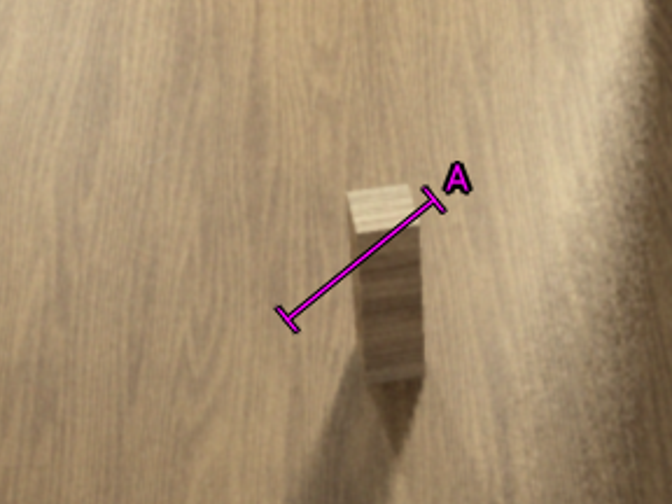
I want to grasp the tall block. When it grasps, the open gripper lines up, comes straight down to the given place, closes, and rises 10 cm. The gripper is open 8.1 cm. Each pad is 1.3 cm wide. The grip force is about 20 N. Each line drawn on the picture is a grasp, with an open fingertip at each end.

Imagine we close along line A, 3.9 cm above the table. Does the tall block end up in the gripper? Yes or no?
No
